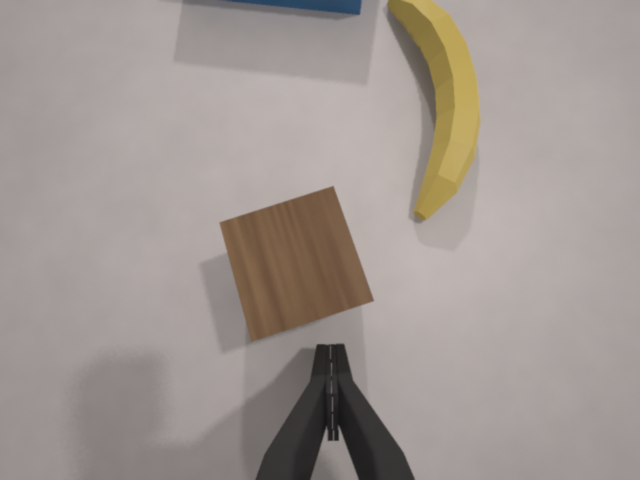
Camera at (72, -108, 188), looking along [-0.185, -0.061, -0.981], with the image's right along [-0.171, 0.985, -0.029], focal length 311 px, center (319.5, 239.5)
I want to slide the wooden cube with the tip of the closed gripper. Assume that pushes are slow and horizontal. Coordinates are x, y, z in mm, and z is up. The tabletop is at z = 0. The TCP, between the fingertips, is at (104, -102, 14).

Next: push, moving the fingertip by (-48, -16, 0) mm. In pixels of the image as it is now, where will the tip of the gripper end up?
(316, 269)

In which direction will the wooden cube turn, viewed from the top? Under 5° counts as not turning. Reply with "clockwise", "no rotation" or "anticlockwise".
anticlockwise
